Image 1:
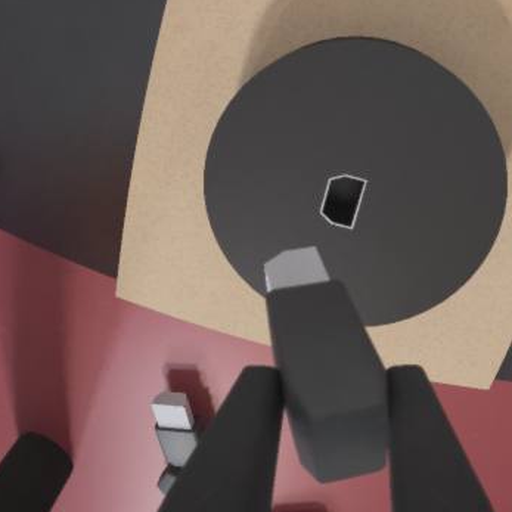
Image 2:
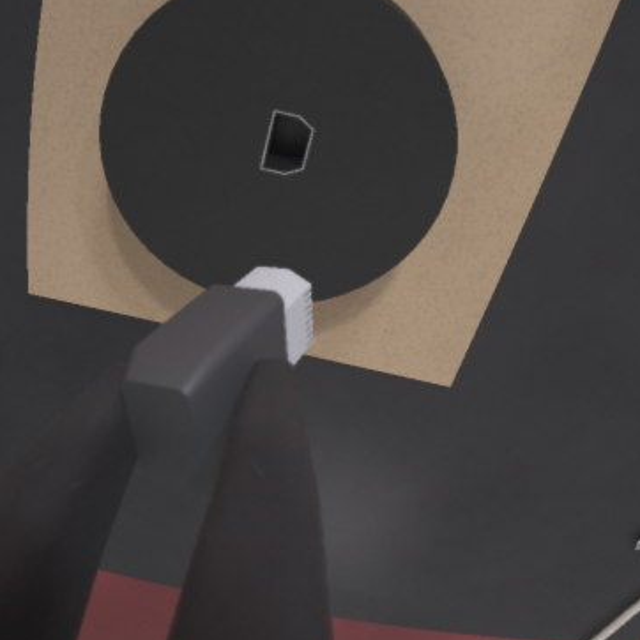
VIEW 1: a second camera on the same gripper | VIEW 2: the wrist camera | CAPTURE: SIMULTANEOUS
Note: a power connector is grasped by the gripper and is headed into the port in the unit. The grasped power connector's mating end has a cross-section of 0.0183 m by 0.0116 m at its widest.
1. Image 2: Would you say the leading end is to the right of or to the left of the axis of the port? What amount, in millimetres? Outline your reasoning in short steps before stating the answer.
Leading end at (286, 309), port at (287, 144)
Gap along the axis ≈ 81.4 mm
Pushed straight in, it lands at (315, 170)
Its miss has a component of 34.3 px right
Scale that way ≈ 3.19 px/mm
Offset = 34.3 / 3.19 = 10.8 mm
Answer: right, 10.8 mm
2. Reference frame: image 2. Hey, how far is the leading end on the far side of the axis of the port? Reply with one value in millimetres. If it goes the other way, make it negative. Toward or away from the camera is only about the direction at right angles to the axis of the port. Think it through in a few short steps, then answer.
Image 2: leading end at (286, 309), port at (287, 144)
Image 1: leading end at (292, 283), port at (342, 200)
Let g be the gap along the axis, d the offset away from image 2's camera, and s the offset to the right in image 2
s ≈ 10.8 mm
In image 2 it looks 32.0 mm out along the axis: 0.33 g + 0.94 d - 0.07 s = 32.0
In image 1 it looks 20.0 mm out along the axis: 0.34 g - 0.92 d - 0.19 s = 20.0
Solving: g = 81.6 mm, d = 6.2 mm
Answer: +6.2
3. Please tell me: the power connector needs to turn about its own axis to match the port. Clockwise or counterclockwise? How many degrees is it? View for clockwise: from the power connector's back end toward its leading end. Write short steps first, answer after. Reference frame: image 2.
Across its leading end, its midline runs from (261, 306) to (312, 312)
Matched to the port, that would run from (262, 299) to (311, 320)
So it's rolled about 17° counterclockwise
Answer: clockwise, 17 deg
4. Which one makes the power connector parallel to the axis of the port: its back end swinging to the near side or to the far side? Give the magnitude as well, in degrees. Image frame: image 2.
far side, 2 deg
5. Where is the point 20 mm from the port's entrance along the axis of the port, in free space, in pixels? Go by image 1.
(340, 220)
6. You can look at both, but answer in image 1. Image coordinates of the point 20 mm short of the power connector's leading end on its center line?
(311, 340)
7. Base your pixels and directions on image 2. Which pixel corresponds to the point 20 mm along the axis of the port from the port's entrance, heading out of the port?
(279, 166)
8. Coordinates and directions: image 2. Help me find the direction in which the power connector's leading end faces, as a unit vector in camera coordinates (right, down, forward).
[0.26, -0.49, 0.83]
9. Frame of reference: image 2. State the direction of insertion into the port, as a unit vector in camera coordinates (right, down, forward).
[-0.03, -0.63, 0.78]
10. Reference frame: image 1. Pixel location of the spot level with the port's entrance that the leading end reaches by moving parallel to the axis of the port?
(318, 177)
